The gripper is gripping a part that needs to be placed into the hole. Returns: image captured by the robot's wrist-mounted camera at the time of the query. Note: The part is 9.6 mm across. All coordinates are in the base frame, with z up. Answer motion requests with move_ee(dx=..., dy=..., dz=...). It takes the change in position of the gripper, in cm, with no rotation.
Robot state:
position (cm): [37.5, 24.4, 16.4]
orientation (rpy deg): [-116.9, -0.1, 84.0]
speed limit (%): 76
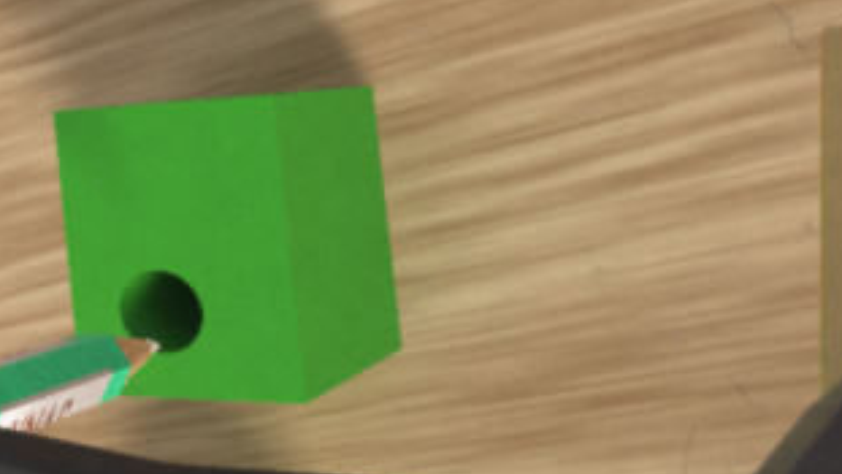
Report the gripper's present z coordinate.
16.4 cm
